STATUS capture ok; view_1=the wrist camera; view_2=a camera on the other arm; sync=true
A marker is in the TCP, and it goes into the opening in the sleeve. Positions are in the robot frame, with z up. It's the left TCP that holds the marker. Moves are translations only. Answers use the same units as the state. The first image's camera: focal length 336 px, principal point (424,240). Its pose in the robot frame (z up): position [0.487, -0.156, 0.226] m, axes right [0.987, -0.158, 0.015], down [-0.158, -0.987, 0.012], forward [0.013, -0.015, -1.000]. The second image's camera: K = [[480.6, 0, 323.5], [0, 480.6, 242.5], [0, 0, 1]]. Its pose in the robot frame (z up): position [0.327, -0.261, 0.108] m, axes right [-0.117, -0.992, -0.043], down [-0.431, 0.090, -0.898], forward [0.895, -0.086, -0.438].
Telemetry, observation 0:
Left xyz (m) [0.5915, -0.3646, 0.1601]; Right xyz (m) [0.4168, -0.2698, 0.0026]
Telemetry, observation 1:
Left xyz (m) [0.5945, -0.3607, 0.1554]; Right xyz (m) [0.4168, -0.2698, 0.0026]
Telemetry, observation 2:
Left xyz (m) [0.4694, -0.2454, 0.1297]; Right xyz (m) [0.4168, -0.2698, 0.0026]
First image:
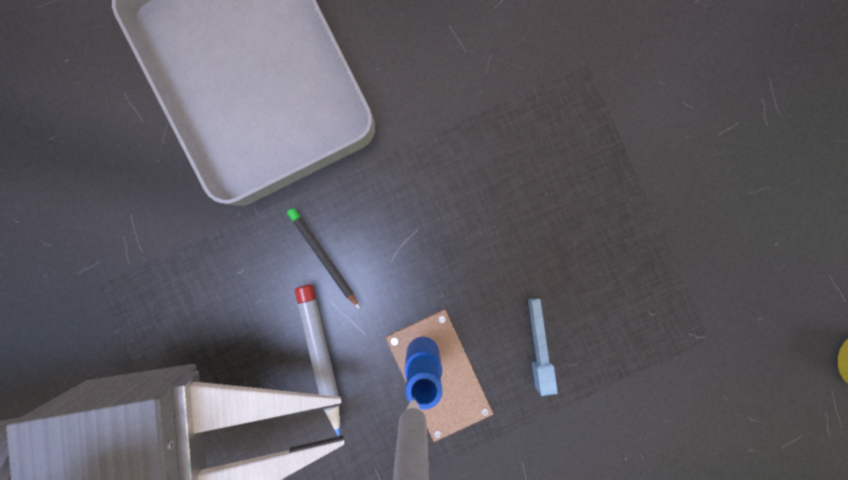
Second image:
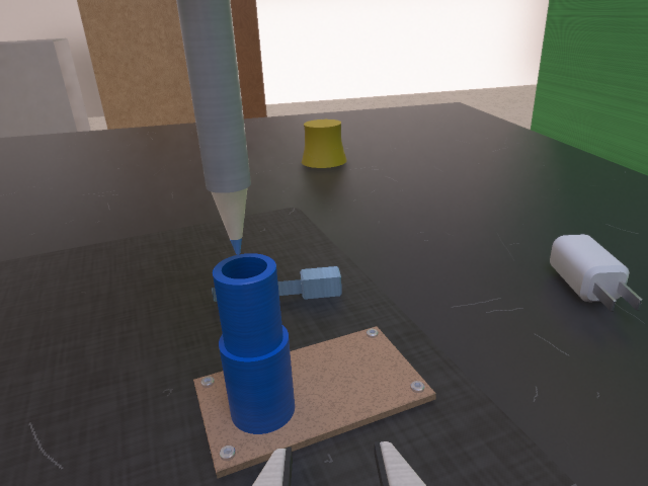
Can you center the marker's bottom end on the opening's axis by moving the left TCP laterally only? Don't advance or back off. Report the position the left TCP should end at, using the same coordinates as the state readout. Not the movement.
[0.4754, -0.2463, 0.1297]

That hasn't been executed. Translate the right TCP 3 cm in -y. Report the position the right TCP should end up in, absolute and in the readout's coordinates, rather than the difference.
[0.4168, -0.2998, 0.0026]
